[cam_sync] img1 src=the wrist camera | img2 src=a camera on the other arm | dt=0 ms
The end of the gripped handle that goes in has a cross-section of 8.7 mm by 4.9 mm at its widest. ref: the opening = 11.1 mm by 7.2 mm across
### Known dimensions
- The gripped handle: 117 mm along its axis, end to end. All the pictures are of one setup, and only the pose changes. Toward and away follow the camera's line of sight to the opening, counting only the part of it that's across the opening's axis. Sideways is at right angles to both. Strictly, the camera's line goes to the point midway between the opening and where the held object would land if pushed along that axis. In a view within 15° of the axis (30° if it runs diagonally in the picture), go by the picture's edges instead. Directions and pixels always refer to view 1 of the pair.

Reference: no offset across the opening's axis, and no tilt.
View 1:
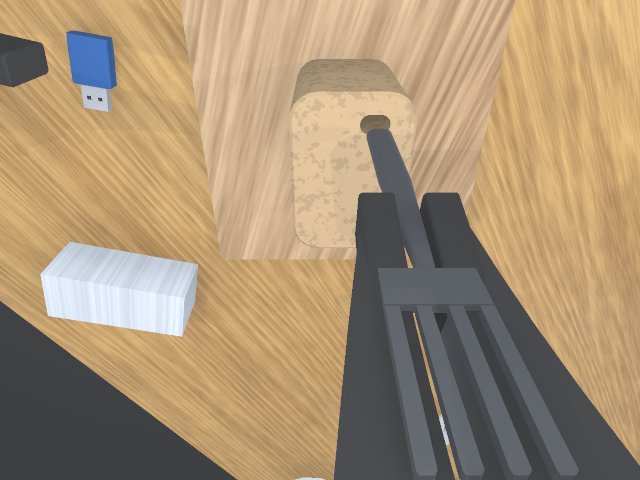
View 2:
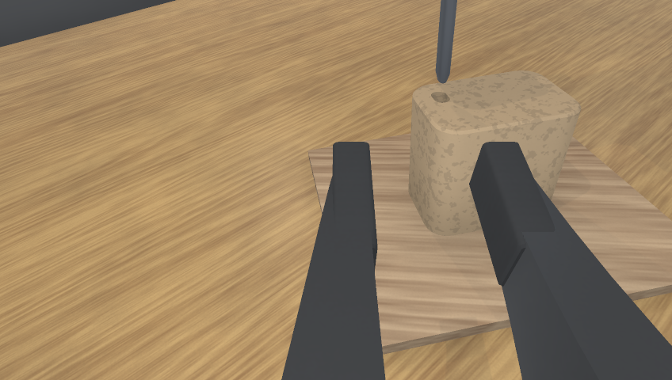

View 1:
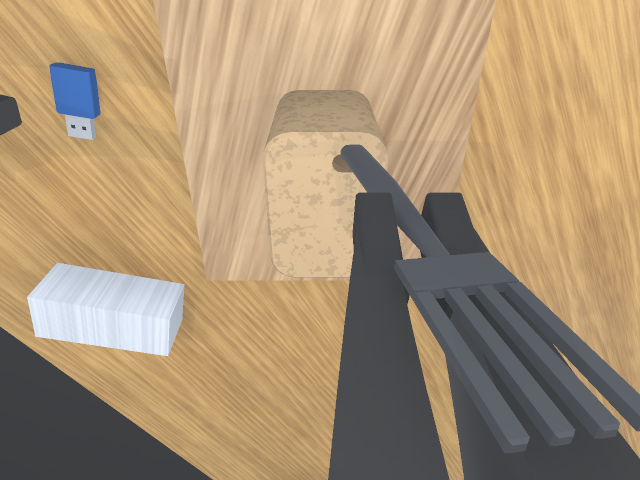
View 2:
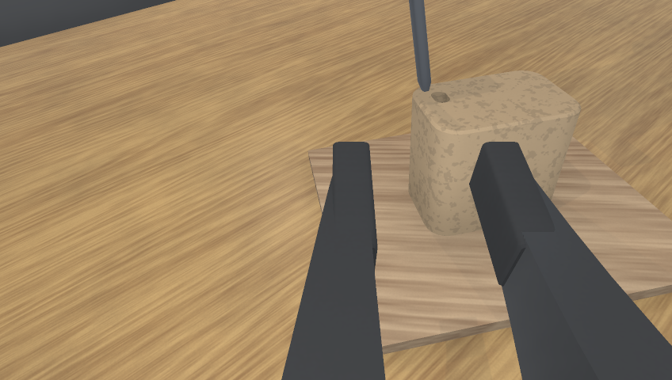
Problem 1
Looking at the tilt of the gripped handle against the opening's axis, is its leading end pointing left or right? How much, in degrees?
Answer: left, 10 degrees

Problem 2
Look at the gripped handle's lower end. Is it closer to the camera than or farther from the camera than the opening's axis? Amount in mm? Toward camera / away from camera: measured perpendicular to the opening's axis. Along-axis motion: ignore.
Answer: closer, 7.3 mm

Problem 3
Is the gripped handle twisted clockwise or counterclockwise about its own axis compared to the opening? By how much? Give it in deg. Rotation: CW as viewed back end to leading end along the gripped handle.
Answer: 0 degrees

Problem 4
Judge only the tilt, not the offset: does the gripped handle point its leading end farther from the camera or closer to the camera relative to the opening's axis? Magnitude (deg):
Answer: farther, 4 degrees

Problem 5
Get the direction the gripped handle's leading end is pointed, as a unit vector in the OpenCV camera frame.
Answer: [-0.16, -0.46, 0.87]

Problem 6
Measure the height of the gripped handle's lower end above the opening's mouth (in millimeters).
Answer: 4.7 mm

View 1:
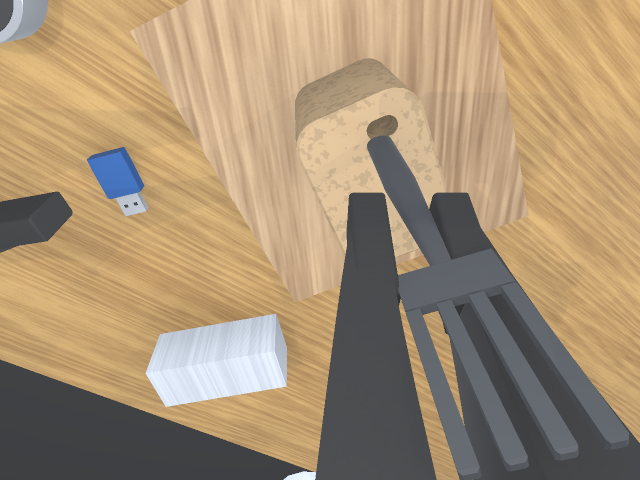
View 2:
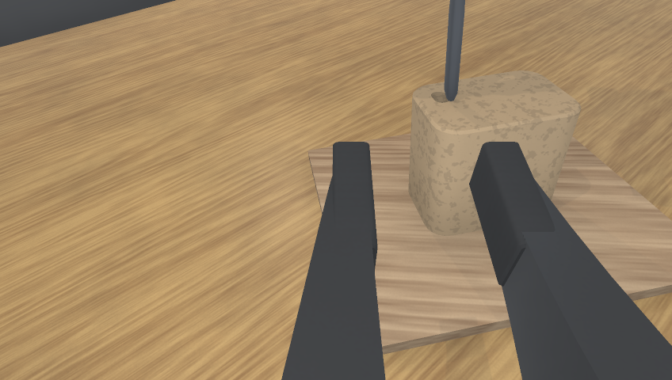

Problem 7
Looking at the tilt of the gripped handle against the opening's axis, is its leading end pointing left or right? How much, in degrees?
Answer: 0 degrees

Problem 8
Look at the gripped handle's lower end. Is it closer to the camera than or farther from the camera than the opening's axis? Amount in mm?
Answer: farther, 3.0 mm

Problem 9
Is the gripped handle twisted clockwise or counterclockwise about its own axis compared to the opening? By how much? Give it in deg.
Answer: clockwise, 5 degrees

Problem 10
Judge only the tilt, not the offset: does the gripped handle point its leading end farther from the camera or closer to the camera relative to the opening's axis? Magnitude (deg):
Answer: farther, 2 degrees

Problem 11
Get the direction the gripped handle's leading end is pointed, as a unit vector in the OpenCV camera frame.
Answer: [-0.04, -0.51, 0.86]

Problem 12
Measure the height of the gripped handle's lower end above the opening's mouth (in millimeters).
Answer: 0.2 mm

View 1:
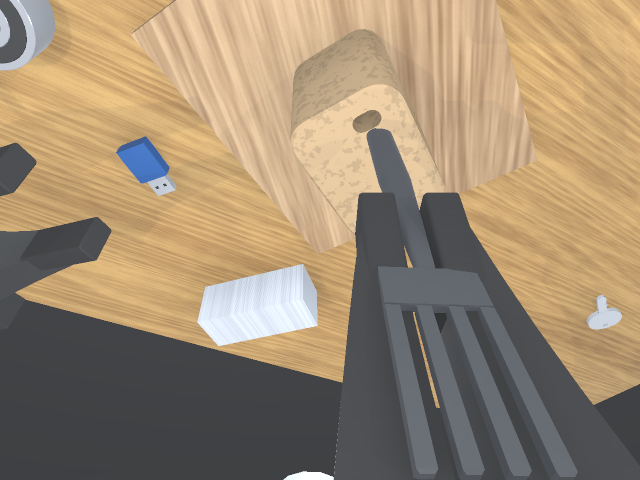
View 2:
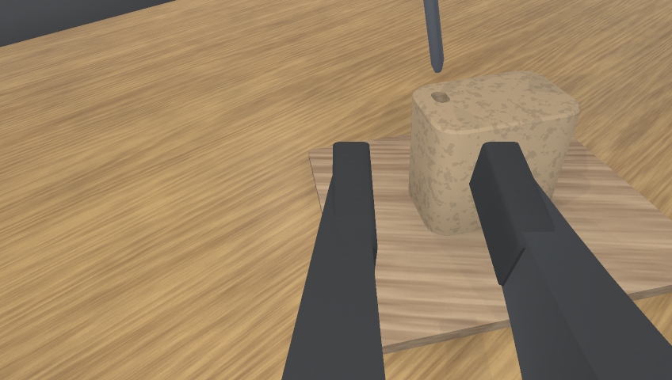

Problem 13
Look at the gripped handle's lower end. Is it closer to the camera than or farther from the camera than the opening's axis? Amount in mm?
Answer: closer, 1.4 mm

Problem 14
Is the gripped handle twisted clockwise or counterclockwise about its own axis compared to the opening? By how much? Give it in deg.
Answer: clockwise, 33 degrees

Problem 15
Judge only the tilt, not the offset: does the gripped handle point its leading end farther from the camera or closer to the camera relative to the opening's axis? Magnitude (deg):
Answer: farther, 10 degrees

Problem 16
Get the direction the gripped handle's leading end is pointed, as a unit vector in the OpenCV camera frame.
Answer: [0.00, -0.55, 0.83]

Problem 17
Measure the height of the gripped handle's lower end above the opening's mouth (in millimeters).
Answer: 12.0 mm

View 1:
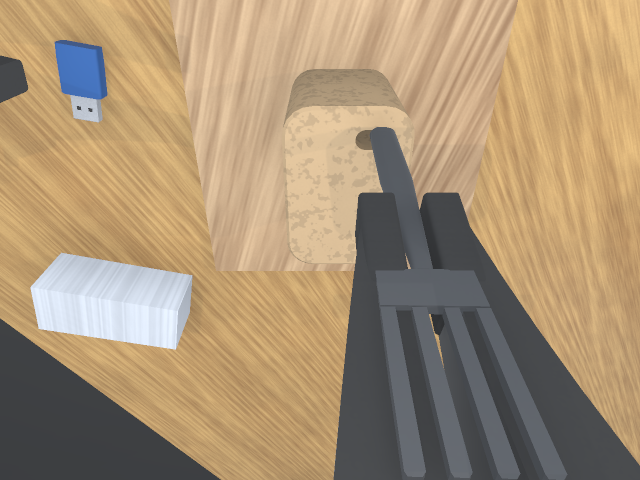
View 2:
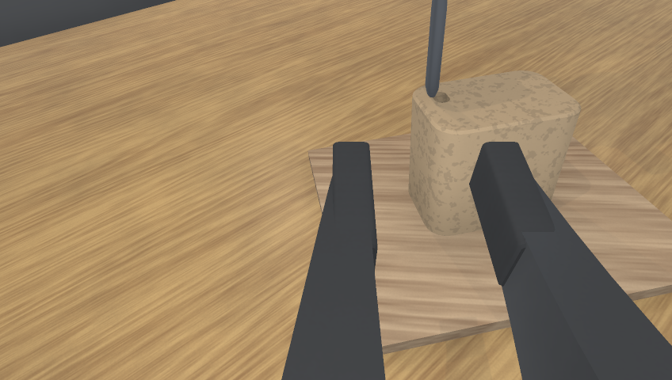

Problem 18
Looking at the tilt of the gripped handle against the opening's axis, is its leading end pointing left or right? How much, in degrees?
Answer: right, 1 degree

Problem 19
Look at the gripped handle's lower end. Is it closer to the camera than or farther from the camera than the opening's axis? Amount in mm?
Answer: closer, 2.0 mm

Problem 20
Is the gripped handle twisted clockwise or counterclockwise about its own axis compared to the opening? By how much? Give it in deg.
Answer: 0 degrees

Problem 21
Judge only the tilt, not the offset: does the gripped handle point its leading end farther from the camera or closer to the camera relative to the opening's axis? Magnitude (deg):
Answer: 0 degrees

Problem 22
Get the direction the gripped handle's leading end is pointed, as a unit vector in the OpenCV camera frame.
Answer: [0.02, -0.56, 0.83]

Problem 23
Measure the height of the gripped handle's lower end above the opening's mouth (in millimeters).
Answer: 0.2 mm

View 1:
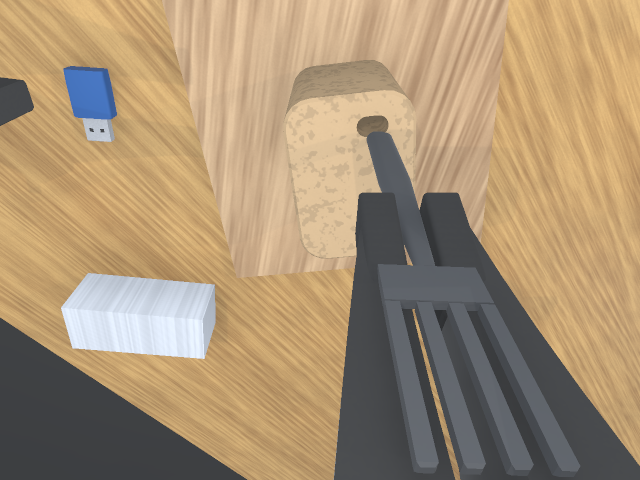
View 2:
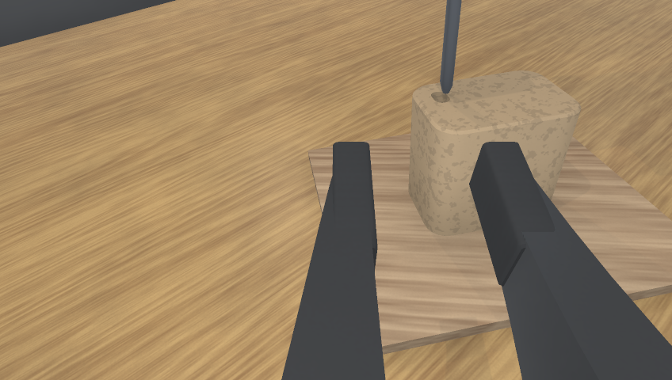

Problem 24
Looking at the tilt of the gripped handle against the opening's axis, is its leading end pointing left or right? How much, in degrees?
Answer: 0 degrees

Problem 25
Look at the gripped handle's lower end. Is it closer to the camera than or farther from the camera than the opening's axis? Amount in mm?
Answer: farther, 3.2 mm

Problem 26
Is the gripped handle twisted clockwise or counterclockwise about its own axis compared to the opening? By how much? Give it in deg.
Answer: clockwise, 9 degrees

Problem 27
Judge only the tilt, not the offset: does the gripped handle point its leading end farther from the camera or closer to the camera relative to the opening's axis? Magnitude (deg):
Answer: 0 degrees

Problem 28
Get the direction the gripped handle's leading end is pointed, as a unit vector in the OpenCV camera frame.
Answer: [0.00, -0.54, 0.84]

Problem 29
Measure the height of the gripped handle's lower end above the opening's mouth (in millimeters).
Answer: 1.8 mm
